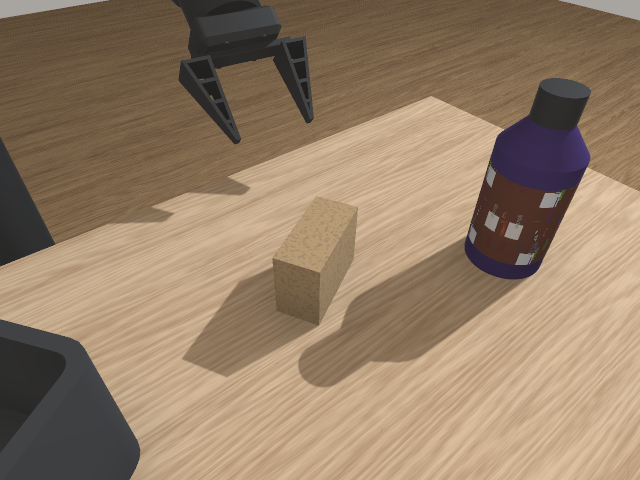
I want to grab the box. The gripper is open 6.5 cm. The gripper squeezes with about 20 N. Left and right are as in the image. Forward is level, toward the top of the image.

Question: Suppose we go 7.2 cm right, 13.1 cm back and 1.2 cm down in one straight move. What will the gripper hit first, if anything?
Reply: The box
